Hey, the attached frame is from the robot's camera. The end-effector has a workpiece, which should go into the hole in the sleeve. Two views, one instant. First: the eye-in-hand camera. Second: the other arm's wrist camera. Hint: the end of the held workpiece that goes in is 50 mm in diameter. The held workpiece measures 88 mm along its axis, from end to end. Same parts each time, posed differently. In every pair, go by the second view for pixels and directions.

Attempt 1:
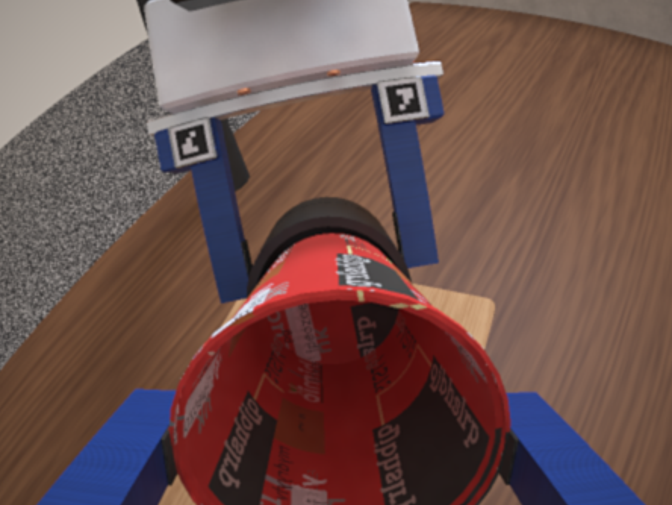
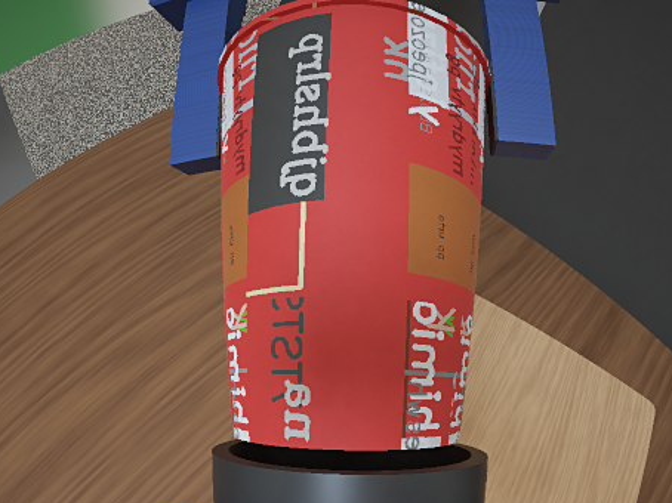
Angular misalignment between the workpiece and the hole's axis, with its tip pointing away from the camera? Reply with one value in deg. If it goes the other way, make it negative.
0

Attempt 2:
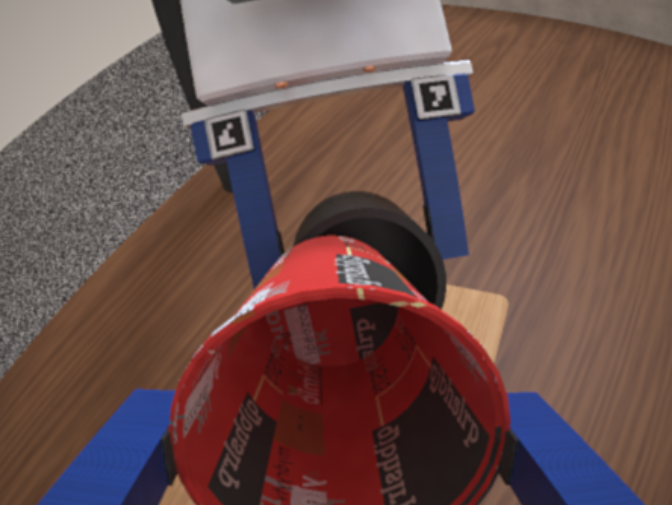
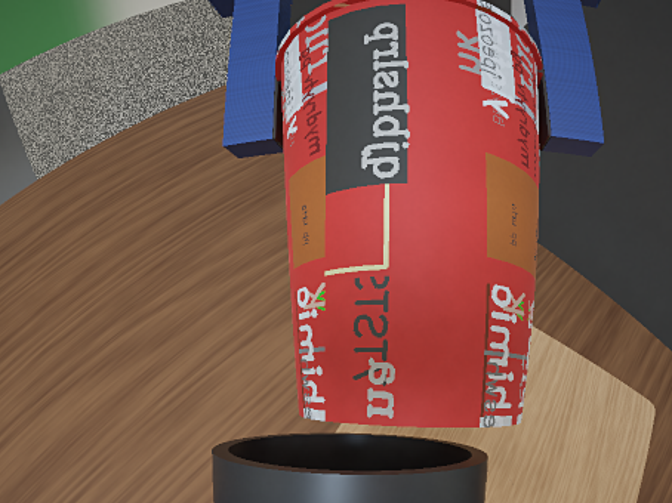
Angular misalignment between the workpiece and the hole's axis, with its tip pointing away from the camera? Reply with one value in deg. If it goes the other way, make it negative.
0

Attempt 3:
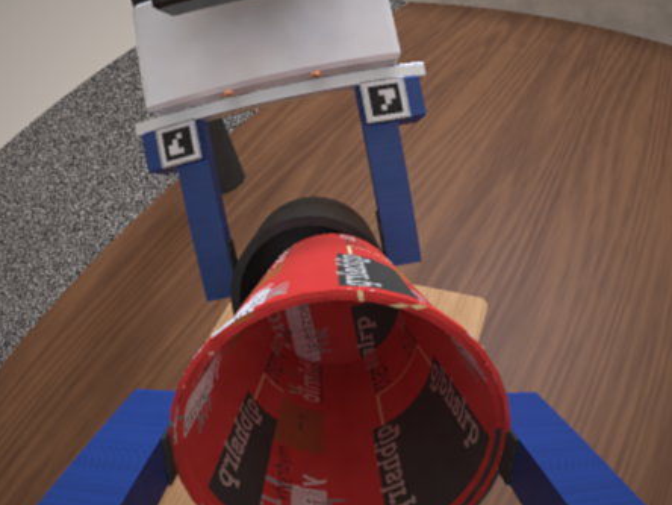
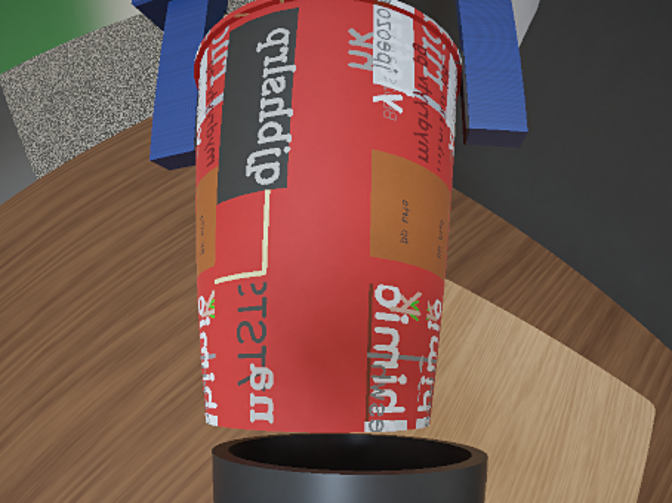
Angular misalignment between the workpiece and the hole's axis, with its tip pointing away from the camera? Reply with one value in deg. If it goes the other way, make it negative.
0

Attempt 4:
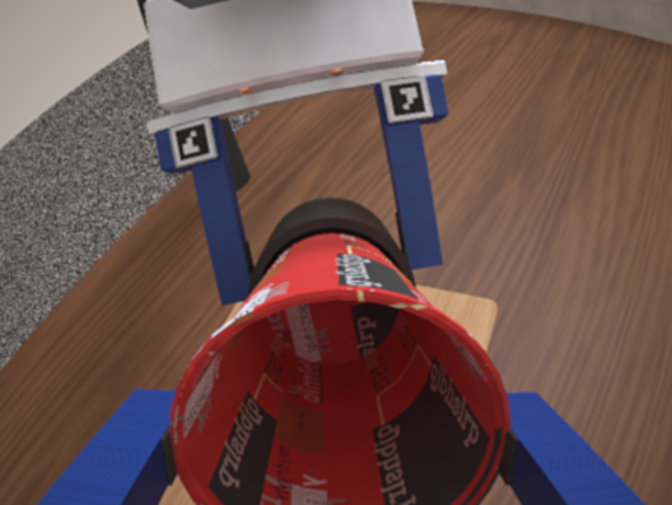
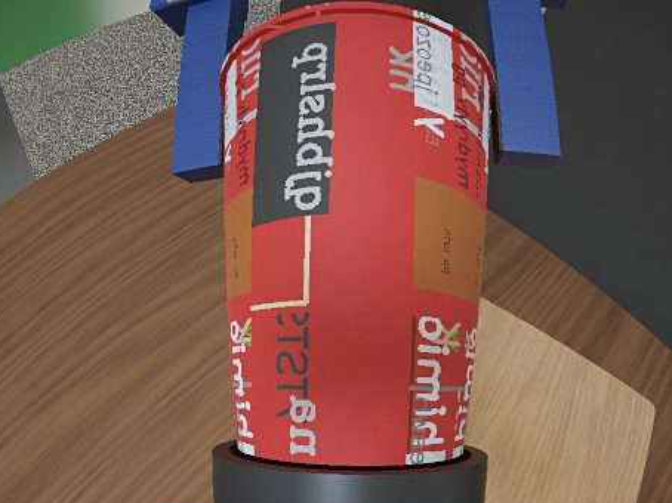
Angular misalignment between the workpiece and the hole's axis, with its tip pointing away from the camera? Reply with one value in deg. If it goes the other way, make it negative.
0
